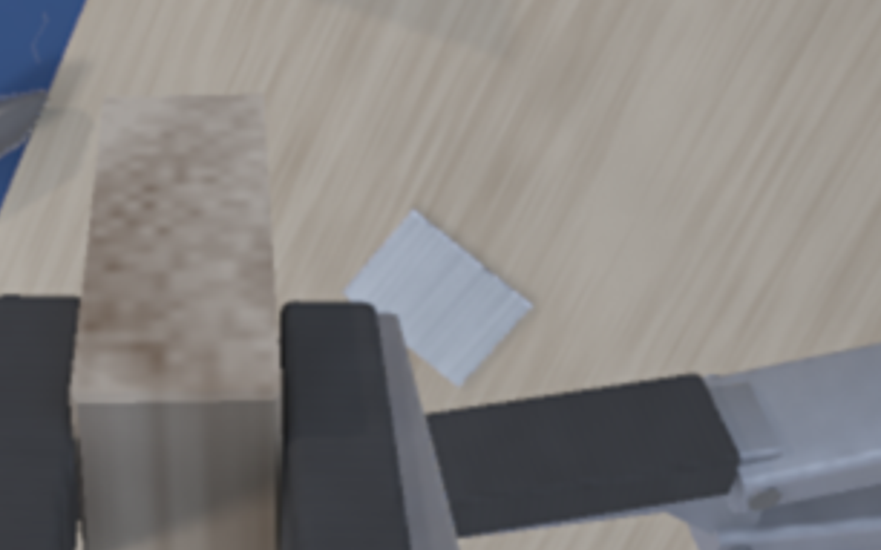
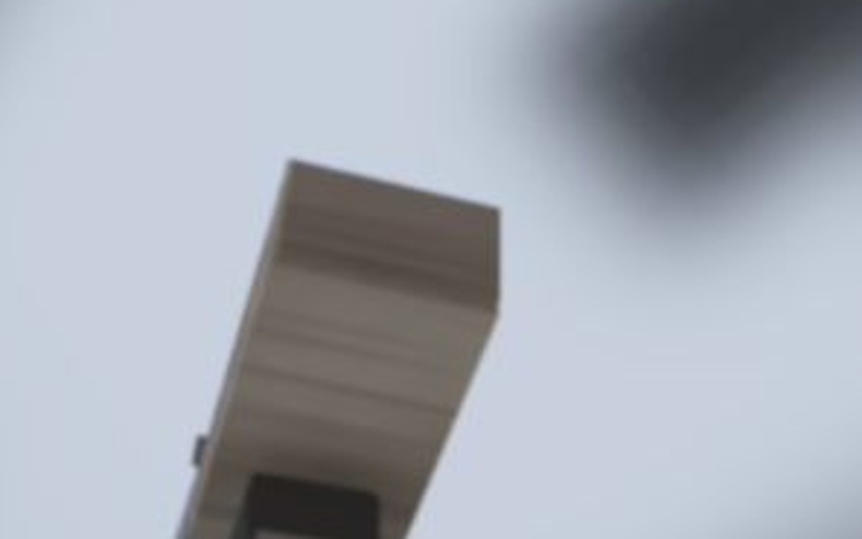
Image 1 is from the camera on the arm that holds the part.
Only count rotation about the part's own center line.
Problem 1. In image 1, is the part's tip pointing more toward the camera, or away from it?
Away
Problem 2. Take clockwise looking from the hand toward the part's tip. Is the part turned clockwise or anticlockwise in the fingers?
Anticlockwise
